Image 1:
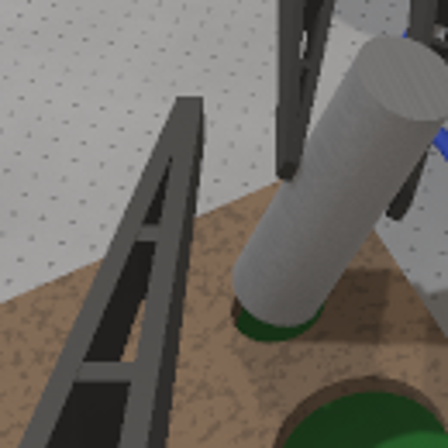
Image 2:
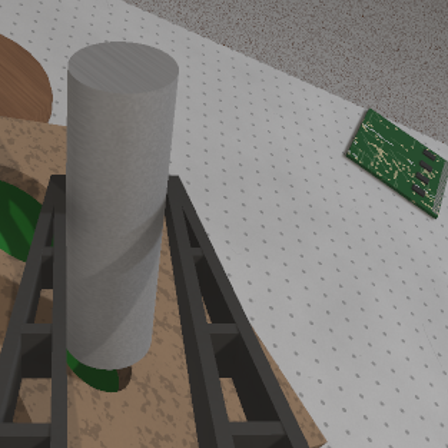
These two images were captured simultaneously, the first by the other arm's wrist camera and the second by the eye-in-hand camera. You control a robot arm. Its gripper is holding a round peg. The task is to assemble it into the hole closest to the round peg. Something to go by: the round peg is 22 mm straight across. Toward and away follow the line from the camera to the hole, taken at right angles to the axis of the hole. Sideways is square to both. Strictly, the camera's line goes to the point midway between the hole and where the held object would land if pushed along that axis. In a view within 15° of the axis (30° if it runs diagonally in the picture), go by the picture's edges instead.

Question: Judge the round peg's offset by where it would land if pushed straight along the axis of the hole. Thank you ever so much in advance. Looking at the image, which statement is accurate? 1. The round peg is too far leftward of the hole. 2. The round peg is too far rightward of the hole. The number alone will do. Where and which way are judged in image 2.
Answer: 1
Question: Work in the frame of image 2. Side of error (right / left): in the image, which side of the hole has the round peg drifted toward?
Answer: Left
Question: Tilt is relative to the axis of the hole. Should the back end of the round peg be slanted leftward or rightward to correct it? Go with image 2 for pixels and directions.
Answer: It should be slanted rightward.
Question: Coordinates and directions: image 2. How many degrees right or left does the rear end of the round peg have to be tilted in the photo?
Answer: 27° right.
